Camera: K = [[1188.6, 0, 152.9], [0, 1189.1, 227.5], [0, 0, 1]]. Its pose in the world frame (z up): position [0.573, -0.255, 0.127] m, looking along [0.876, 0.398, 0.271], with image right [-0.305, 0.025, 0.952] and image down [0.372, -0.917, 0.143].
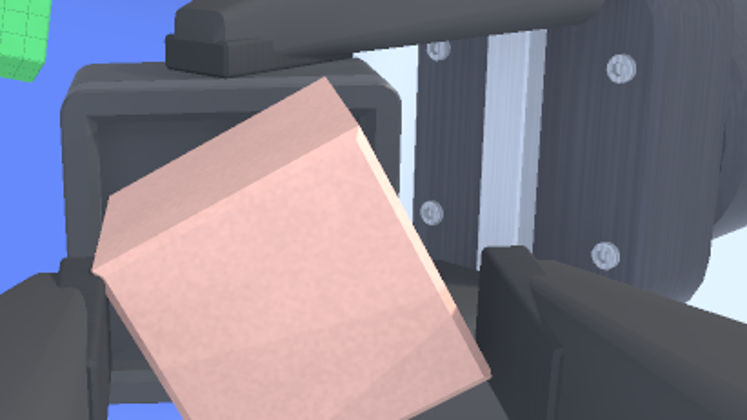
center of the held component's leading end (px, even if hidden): [273, 237]
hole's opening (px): [232, 250]
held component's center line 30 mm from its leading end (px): [292, 317]
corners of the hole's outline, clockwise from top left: [95, 125], [366, 118], [360, 368], [106, 374]
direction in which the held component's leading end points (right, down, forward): [0.03, -0.28, 0.96]
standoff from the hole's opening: 9 mm
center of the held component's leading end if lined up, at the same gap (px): [235, 269]
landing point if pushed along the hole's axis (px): [268, 219]
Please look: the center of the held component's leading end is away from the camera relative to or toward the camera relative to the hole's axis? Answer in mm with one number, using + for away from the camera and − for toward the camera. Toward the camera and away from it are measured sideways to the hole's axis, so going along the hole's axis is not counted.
-3
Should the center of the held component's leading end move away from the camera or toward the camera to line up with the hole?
away
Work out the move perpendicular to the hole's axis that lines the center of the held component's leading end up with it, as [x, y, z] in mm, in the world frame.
[4.3, -3.6, -3.8]
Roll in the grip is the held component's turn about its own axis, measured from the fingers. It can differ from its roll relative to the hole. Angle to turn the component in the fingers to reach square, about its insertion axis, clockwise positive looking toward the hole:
+28°
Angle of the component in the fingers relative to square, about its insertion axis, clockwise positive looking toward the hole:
-28°
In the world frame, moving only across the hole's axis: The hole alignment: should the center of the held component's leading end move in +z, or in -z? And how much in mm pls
-z, 4 mm
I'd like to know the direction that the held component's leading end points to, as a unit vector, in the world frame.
[0.73, 0.64, 0.24]
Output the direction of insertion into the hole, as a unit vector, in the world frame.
[0.73, 0.64, 0.22]
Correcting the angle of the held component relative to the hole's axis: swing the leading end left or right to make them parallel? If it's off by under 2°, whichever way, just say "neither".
neither
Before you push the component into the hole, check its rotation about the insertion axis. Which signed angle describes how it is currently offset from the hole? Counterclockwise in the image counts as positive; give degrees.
+28°
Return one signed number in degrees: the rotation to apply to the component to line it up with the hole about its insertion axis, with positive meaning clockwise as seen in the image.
28
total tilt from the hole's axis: 1°
